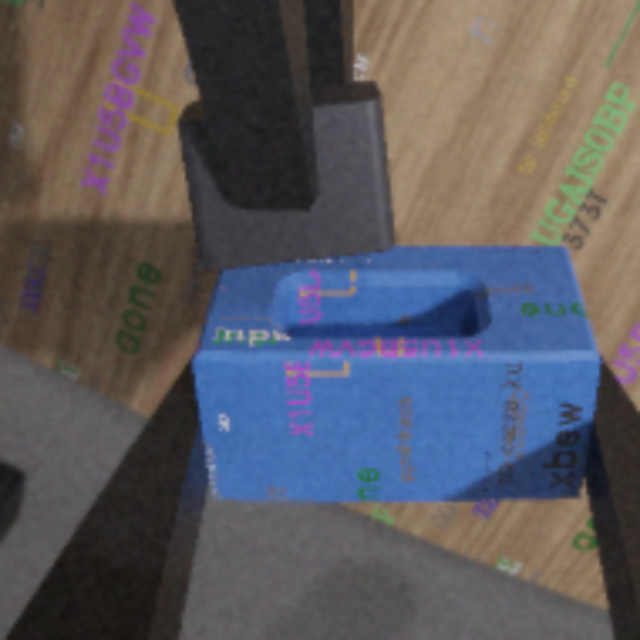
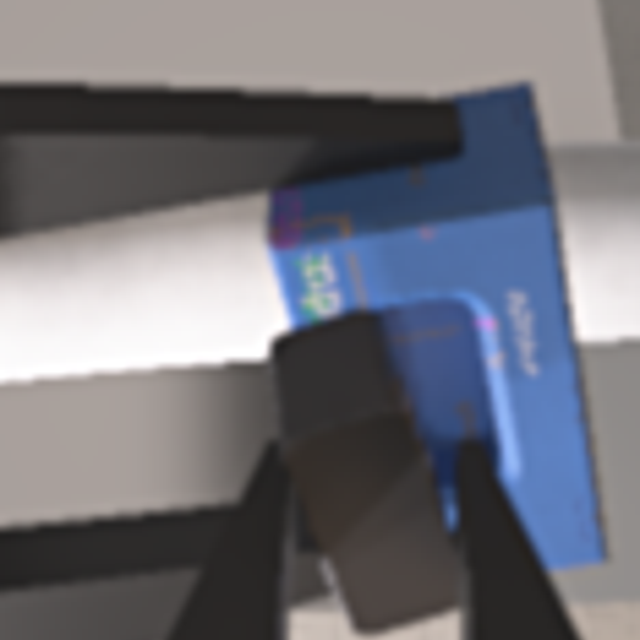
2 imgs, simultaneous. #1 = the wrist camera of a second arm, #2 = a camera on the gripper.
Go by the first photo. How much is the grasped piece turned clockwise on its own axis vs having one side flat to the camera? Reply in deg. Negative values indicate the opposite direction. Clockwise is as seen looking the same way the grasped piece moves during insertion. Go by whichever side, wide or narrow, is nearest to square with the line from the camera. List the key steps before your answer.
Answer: Across its leading end, its midline runs from [203, 255] to [394, 234]
Square to the camera, that would run from [203, 257] to [393, 231]
So it's rolled about 4° clockwise
Answer: +4
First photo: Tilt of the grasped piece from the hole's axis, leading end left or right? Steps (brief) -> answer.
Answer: Leading end at [298, 244]
10 mm back along its center line: [289, 177]
If it were straight, that would be at [295, 181]
The difference has a component of 6.0 px left
At about 7.24 px/mm, that's 6.0 / 7.24 = 0.8 mm
Its rear end leans asin(0.8 / 10) = 5° that way, so its leading end points right
Answer: right
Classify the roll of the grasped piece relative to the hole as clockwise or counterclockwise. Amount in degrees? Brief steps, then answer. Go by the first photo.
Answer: Across its leading end, its midline runs from [203, 255] to [394, 234]
Matched to the hole, that would run from [204, 252] to [394, 236]
So it's rolled about 5° counterclockwise
Answer: counterclockwise, 5 deg
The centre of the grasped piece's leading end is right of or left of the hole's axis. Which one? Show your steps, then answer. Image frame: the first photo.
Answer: Leading end at [298, 244], hole at [380, 303]
Gap along the axis ≈ 14.1 mm
Pushed straight in, it lands at [303, 327]
Its miss has a component of 78.2 px left
Scale that way ≈ 6.6 px/mm
Offset = 78.2 / 6.6 = 11.8 mm
Answer: left
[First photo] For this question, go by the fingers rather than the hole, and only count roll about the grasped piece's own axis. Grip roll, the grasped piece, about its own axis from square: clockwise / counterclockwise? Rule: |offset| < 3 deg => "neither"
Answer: counterclockwise
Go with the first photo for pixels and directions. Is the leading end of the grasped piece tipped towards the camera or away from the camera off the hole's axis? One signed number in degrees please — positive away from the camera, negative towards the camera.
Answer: -8
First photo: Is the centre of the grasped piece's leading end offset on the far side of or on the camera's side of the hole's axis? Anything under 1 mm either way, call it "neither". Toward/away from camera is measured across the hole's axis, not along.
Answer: camera's side
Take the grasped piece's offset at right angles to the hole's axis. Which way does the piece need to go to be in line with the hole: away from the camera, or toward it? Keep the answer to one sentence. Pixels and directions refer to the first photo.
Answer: It needs to go away from the camera.
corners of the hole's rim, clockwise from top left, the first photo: [288, 276], [474, 276], [481, 332], [278, 331]
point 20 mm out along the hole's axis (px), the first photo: [379, 186]
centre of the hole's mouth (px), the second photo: [428, 408]
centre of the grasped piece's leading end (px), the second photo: [355, 418]
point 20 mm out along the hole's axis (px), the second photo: [434, 518]
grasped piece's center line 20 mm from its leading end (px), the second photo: [378, 523]
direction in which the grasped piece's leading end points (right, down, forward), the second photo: [-0.11, -0.47, 0.87]
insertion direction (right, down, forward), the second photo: [0.01, -0.58, 0.82]
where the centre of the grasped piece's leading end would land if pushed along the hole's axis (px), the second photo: [355, 343]
